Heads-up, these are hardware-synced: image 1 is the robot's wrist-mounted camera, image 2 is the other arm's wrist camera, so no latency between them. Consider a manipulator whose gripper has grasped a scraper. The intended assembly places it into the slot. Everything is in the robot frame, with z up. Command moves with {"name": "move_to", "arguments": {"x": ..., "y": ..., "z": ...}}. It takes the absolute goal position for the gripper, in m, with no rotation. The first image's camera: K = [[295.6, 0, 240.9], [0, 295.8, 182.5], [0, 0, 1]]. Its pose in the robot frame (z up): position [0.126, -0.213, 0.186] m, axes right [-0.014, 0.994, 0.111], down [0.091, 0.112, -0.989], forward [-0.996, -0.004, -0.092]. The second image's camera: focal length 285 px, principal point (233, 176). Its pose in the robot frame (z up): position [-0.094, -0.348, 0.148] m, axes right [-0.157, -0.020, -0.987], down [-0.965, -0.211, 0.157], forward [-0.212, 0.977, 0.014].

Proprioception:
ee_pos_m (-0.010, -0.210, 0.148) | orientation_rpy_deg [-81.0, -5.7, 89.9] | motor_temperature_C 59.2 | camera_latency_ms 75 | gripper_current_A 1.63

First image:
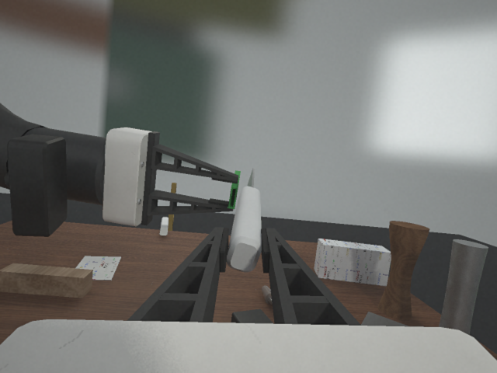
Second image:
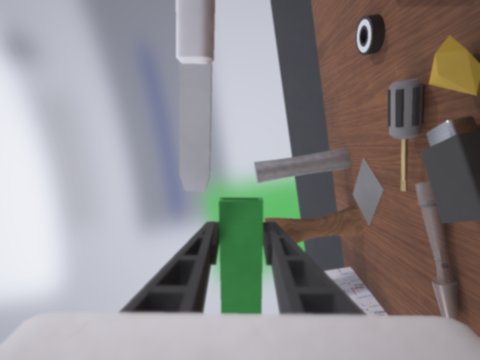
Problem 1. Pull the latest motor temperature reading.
59.2 C

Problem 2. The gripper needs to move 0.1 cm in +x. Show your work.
Now at (-0.010, -0.210, 0.148)
Move by (0.001, 0.000, 0.000)
x: -0.010 + 0.001 = -0.009
y: -0.210 + 0.000 = -0.210
z: 0.148 + 0.000 = 0.148
Answer: {"name": "move_to", "arguments": {"x": -0.009, "y": -0.210, "z": 0.148}}

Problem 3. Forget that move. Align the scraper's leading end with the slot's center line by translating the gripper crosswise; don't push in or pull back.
{"name": "move_to", "arguments": {"x": -0.013, "y": -0.223, "z": 0.125}}
